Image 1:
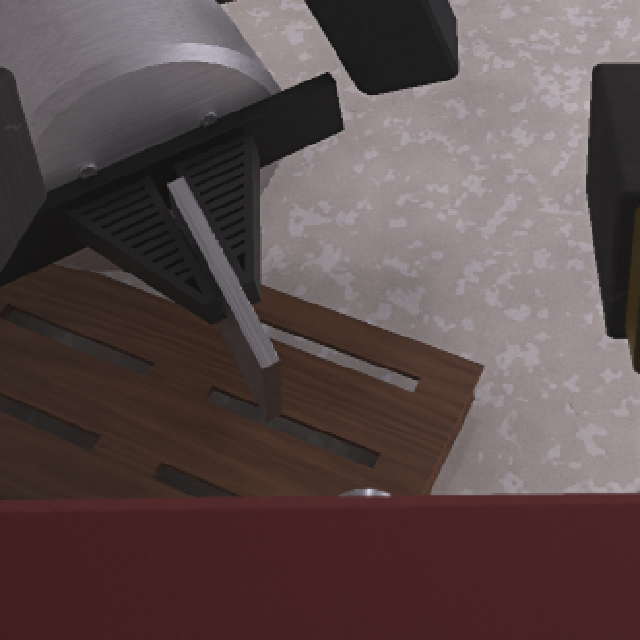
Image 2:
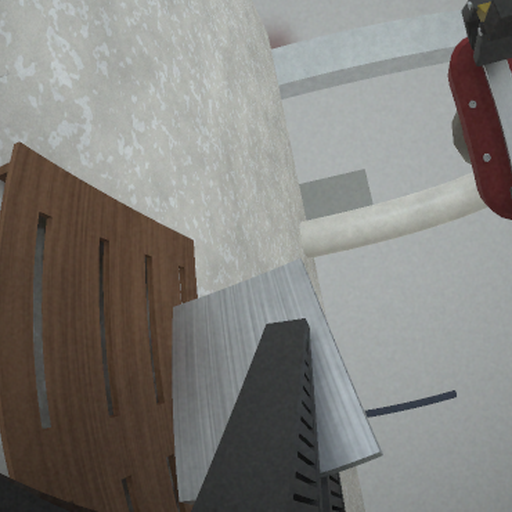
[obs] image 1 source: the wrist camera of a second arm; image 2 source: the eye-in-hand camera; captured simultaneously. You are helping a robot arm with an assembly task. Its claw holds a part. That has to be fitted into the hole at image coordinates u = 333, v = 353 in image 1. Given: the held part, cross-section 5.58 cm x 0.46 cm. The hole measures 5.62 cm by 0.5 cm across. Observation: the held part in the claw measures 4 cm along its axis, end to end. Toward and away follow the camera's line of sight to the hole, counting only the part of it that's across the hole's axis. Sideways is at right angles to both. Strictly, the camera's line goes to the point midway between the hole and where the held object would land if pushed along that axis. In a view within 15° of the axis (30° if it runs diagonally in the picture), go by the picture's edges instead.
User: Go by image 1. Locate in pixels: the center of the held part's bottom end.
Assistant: (230, 331)
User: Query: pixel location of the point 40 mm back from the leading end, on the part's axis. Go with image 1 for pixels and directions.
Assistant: (221, 268)
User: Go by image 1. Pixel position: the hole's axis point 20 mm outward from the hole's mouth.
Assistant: (324, 317)
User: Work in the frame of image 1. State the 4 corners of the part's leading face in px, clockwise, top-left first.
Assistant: (181, 253), (196, 246), (282, 414), (266, 422)
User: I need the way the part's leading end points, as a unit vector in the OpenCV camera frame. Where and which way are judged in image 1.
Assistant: [-0.16, 0.55, 0.82]
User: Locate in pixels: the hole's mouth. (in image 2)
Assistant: (40, 320)
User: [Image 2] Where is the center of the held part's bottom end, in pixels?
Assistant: (177, 394)
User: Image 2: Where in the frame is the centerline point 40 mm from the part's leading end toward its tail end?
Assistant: (333, 342)
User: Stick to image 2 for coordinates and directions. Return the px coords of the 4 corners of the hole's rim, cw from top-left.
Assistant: (39, 211), (52, 217), (57, 429), (42, 431)
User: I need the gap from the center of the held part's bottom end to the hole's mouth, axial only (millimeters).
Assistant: 28 mm
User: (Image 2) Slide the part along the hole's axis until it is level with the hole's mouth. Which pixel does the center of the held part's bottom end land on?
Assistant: (93, 387)
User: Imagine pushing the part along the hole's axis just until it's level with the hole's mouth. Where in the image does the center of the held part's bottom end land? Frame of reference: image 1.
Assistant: (249, 383)
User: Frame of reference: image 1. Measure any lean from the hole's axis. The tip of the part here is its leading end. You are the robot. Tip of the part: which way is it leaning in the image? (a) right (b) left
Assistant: b
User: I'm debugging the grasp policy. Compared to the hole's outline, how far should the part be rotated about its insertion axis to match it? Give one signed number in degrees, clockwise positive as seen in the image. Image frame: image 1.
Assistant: -34.3°
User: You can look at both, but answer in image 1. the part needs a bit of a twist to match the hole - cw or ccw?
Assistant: ccw
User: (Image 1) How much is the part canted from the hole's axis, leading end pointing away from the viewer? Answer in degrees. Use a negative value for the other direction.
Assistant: 13.3
